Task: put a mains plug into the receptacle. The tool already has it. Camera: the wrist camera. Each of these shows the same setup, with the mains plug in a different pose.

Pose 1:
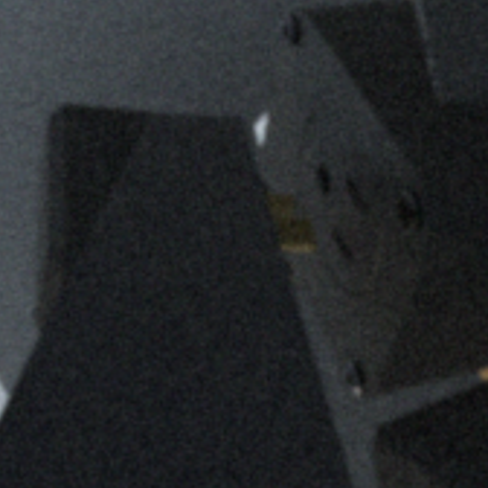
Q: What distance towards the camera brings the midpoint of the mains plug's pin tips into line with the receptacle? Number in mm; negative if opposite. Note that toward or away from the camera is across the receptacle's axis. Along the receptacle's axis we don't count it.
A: 5.0
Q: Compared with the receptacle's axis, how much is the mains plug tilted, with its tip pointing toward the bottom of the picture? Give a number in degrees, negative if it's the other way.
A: 13
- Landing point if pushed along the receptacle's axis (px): (330, 227)

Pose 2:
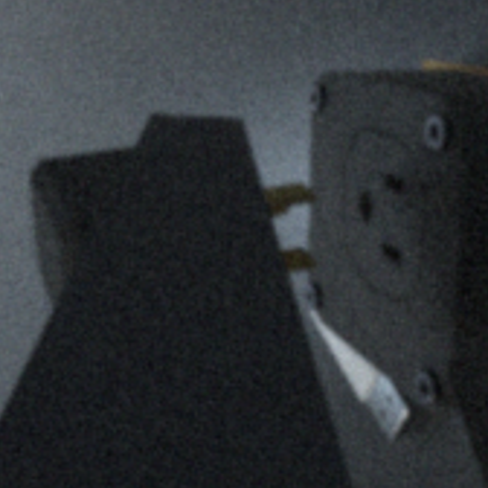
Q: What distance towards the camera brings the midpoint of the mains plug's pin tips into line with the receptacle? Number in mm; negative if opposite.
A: 5.4
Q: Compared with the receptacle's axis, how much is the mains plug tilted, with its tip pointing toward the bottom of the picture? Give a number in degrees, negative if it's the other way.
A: -5
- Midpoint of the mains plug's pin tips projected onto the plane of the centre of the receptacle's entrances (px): (366, 208)

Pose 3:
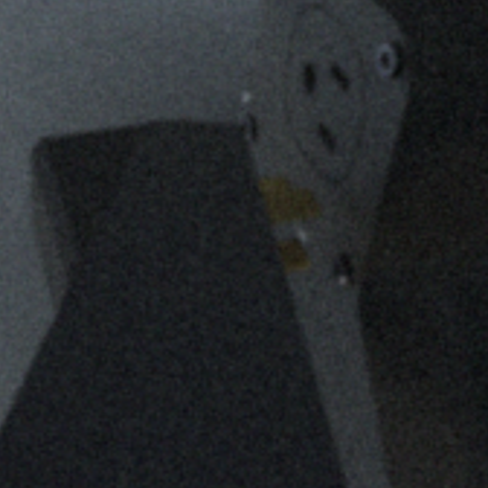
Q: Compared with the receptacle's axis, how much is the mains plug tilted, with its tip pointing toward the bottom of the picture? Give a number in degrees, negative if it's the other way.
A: -3
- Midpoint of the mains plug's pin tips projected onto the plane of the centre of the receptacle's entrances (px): (331, 204)

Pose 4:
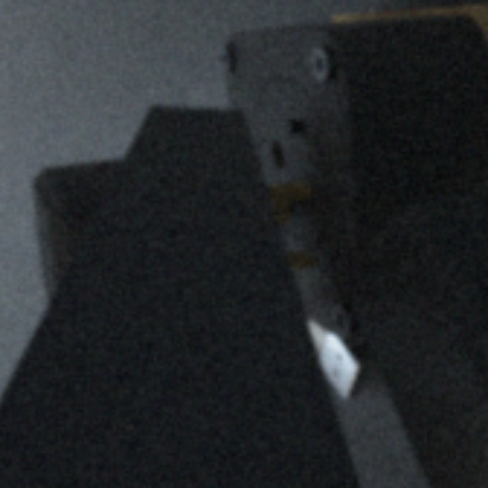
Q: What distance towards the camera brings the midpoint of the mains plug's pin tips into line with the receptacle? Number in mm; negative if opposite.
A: -1.3
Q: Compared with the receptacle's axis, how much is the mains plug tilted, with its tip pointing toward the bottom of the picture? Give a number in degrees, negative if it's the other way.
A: 1
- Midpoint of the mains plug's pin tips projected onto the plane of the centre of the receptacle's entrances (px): (302, 216)

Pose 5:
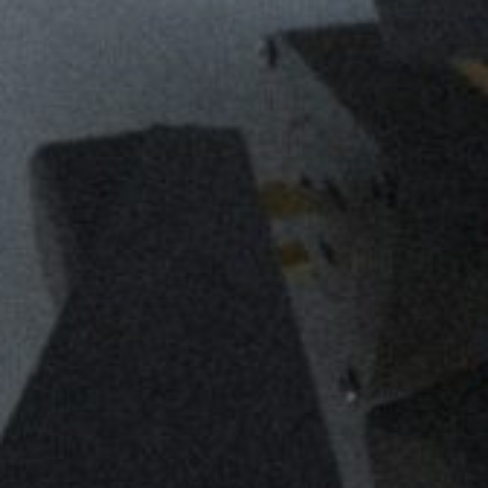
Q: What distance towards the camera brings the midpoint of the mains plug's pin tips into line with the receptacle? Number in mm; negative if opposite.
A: 0.0
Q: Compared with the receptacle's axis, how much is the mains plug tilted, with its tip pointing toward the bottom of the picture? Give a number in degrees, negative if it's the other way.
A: 0
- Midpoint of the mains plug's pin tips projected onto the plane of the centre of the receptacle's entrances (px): (319, 207)

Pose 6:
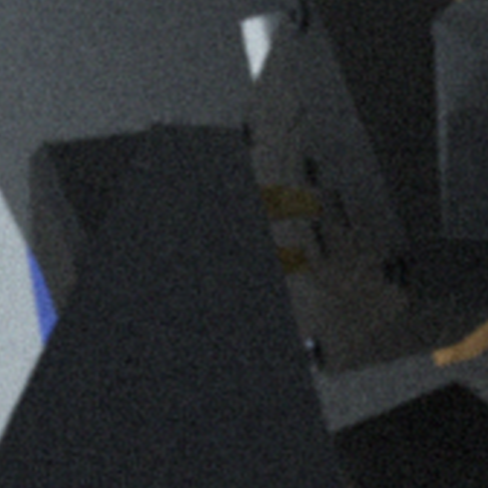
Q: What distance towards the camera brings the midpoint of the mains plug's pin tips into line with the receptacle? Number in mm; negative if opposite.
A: 6.0
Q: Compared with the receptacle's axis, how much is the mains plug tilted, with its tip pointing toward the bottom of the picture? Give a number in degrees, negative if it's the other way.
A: 1
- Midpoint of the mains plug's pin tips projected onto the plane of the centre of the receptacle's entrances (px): (310, 210)

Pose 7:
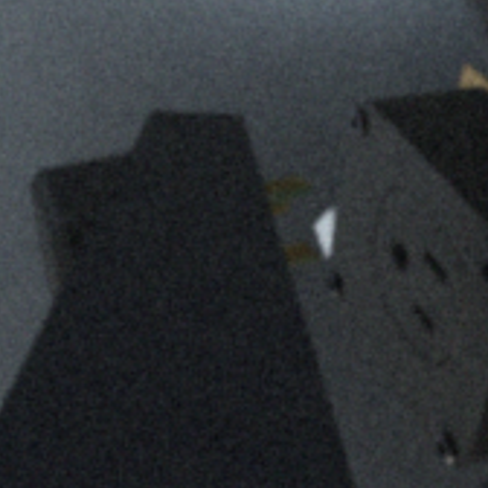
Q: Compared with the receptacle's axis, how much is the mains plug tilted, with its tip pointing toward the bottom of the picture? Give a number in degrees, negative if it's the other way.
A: -2
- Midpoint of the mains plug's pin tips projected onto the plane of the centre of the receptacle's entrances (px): (403, 190)

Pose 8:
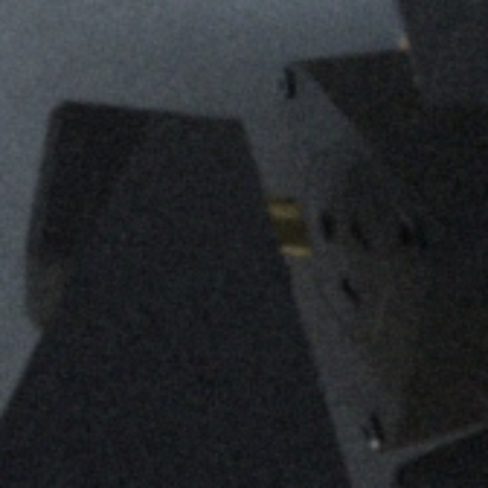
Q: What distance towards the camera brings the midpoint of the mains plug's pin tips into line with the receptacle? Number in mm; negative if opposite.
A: 3.3
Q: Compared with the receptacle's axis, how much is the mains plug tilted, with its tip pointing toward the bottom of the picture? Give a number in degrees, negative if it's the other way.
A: 16
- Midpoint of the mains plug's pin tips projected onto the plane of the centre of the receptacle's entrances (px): (330, 230)
